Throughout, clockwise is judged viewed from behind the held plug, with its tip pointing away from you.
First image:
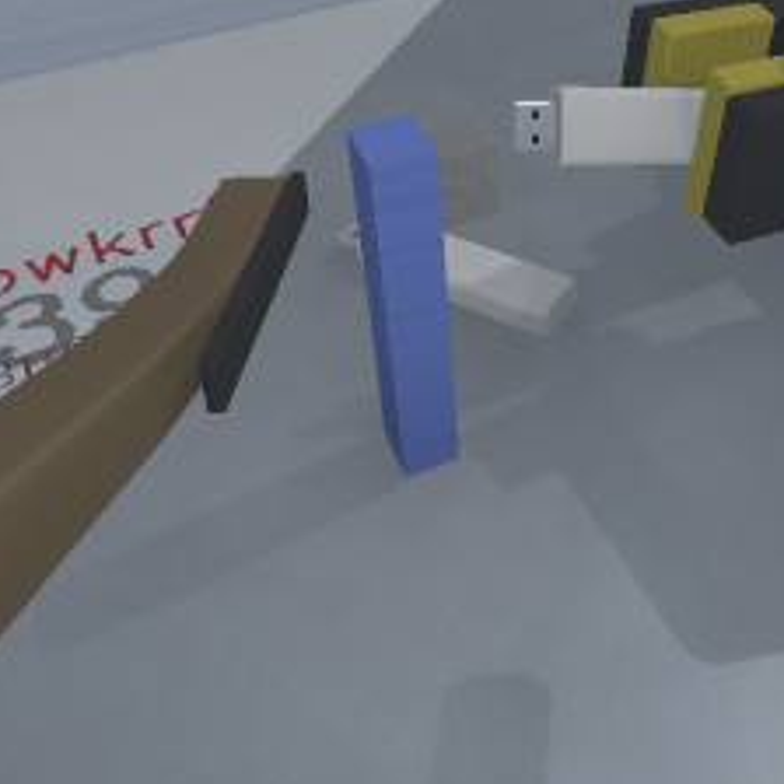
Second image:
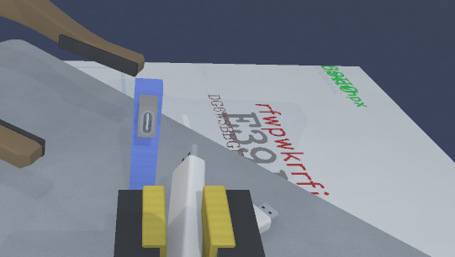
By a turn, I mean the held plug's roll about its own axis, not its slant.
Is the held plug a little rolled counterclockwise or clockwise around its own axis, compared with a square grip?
Clockwise
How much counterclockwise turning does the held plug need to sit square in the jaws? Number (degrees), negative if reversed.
29
